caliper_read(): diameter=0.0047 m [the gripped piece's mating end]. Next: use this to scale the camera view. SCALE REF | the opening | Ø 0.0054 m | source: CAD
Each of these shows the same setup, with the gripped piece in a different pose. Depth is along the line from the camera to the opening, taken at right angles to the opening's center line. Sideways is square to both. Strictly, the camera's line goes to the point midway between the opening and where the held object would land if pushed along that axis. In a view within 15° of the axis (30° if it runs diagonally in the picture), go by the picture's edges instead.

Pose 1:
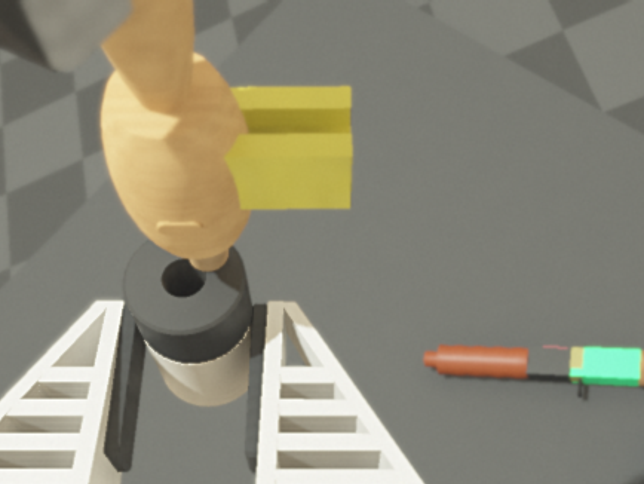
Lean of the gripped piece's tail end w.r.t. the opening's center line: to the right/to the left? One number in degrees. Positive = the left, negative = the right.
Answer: 0
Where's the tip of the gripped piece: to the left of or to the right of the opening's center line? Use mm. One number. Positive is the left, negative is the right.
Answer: -3.6
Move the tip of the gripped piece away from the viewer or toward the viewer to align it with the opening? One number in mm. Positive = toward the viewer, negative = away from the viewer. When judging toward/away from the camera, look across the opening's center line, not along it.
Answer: 2.0
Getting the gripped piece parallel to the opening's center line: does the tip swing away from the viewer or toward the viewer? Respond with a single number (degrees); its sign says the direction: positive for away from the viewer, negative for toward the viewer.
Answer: 0
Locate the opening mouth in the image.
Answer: [183, 277]
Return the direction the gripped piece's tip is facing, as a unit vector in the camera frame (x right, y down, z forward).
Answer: [0.00, 0.41, 0.91]

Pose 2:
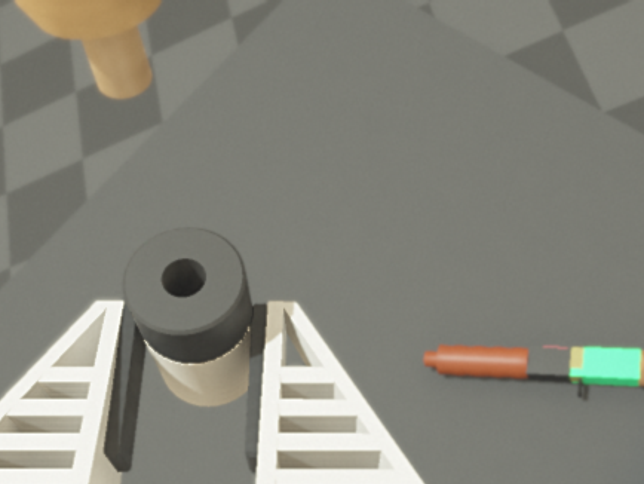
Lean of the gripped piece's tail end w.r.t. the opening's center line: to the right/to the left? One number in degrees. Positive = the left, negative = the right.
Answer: 0
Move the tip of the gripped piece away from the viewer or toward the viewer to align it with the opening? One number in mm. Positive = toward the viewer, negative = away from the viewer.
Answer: 2.7
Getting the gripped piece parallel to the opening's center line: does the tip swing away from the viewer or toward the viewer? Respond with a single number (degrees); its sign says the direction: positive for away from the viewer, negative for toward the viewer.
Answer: 11
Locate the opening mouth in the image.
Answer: [183, 277]
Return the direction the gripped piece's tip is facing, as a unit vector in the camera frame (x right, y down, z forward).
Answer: [0.07, 0.56, 0.82]
